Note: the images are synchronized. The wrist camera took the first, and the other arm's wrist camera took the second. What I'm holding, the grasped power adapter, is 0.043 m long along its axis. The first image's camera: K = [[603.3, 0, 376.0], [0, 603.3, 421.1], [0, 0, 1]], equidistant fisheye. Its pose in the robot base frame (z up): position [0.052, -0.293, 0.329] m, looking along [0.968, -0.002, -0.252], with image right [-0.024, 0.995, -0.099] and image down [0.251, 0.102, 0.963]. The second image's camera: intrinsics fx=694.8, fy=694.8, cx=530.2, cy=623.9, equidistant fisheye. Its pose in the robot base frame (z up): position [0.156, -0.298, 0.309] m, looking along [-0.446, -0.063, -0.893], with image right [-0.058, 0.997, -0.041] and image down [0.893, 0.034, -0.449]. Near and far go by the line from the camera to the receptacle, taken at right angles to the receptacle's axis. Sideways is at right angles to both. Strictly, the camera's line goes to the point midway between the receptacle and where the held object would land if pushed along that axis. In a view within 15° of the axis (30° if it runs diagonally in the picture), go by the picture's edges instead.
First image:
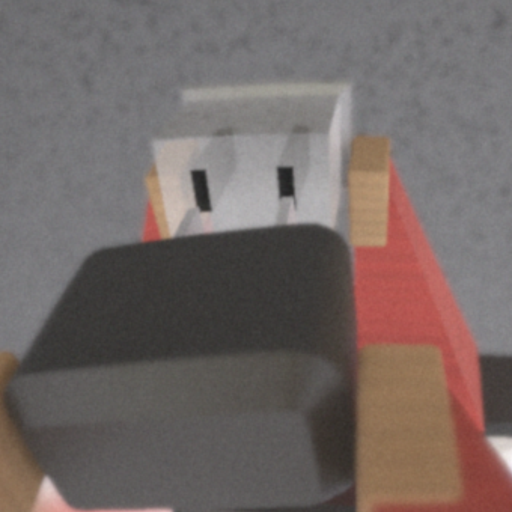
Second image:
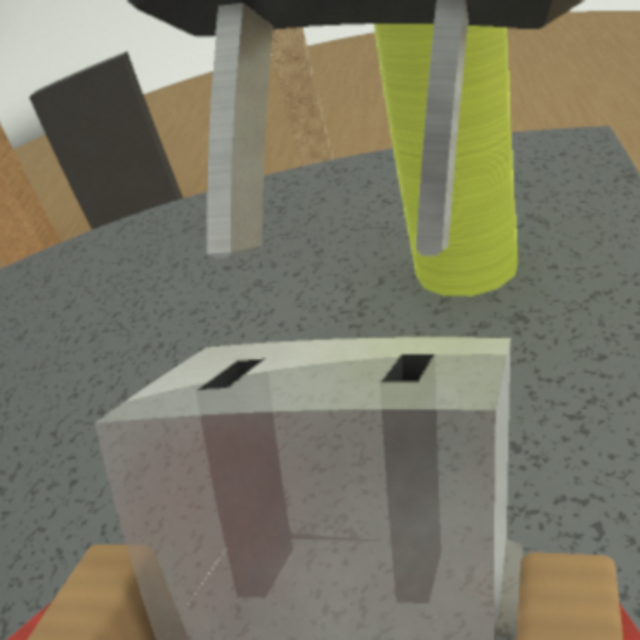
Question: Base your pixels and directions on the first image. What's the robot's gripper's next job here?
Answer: Swing the grasped power adapter's tail end 4.4 deg to the far side, pivoting on its tip. Turn it 4.1 deg clockwise, as seen from its tail end. Move the grasped power adapter 2 mm left. Then guide it straight in.
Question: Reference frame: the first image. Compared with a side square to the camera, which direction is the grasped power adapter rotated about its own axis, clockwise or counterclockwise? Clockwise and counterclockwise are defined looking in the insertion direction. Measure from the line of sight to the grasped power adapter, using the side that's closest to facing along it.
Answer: counterclockwise
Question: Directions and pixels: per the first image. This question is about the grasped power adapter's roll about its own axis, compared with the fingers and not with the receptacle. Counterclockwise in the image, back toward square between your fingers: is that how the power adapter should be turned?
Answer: No
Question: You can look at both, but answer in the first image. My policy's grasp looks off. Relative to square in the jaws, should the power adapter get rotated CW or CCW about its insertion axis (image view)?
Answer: CW
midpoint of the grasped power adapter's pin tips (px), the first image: x=243, y=222
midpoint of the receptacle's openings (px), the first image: x=243, y=189
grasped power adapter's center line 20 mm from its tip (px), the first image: x=215, y=305
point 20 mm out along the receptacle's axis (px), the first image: x=208, y=266
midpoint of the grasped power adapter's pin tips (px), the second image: x=331, y=251
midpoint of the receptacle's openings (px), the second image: x=317, y=368
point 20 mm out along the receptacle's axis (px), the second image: x=304, y=74
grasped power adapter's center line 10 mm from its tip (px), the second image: x=339, y=98
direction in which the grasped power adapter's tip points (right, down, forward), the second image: [-0.09, 0.83, 0.55]
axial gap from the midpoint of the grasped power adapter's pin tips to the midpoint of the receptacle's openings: 8 mm
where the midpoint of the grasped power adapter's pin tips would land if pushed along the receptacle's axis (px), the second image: x=338, y=371
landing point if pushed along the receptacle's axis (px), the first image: x=255, y=194
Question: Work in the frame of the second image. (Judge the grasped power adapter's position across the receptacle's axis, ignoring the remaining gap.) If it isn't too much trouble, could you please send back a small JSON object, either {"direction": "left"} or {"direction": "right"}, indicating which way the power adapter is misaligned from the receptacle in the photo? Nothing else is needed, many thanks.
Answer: {"direction": "right"}
